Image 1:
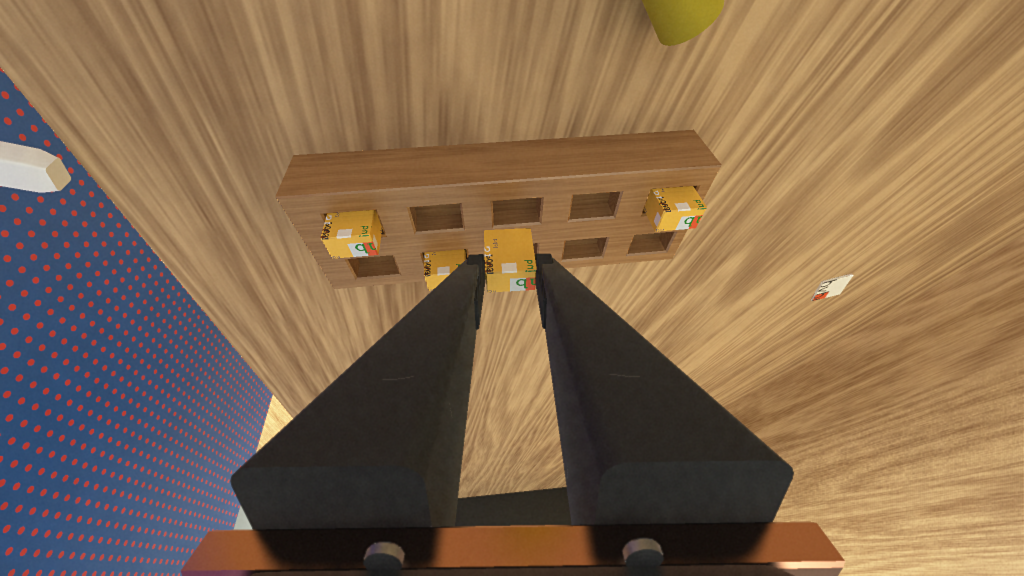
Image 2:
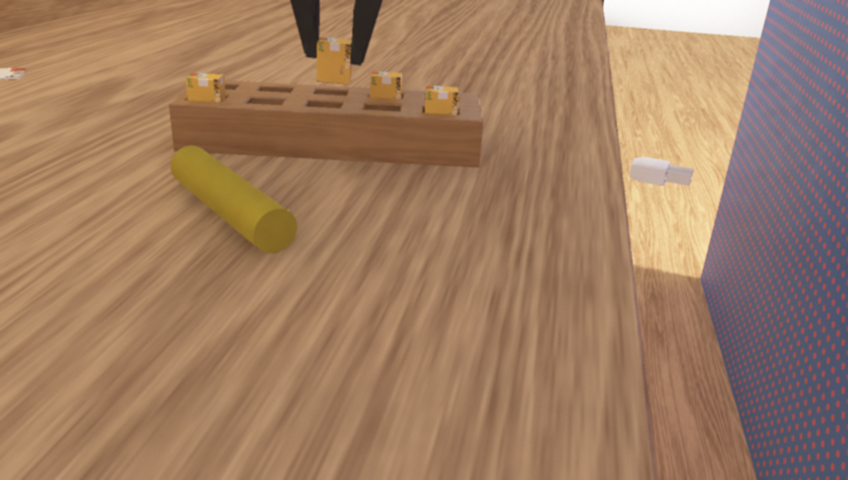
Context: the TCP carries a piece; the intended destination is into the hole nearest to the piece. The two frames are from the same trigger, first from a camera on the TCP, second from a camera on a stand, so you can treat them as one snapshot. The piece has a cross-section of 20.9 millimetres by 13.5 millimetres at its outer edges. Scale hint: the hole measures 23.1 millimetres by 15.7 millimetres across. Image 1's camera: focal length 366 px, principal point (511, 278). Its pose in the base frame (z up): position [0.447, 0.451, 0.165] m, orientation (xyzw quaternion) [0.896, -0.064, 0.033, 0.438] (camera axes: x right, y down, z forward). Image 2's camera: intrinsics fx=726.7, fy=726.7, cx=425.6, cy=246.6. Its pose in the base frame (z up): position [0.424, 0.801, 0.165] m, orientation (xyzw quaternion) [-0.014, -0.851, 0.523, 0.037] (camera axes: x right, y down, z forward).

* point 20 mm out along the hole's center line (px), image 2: (323, 73)
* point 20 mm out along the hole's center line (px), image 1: (522, 242)
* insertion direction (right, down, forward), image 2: [-0.05, 0.89, 0.45]

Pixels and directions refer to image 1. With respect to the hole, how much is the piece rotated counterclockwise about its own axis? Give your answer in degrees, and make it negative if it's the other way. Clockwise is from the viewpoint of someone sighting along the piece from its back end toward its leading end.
0

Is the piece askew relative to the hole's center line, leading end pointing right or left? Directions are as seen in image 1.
right

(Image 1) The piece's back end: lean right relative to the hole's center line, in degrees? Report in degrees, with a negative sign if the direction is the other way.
-3
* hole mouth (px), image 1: (517, 213)
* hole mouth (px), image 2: (324, 103)
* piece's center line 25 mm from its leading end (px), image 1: (511, 281)
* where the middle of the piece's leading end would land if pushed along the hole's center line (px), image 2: (334, 103)
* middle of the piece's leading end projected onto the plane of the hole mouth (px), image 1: (504, 216)
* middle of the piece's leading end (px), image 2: (333, 80)
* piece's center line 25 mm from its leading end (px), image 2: (335, 41)

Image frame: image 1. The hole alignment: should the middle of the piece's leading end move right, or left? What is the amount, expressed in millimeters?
right, 6.6 mm

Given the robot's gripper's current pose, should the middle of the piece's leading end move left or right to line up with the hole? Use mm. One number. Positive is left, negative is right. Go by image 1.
-6.6
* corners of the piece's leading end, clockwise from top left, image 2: (320, 76), (350, 79), (348, 84), (317, 81)
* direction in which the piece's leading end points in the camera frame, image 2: [-0.10, 0.88, 0.46]

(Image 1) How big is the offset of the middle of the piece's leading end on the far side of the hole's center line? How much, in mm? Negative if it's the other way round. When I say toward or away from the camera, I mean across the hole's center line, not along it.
0.8
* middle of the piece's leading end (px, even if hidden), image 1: (507, 238)
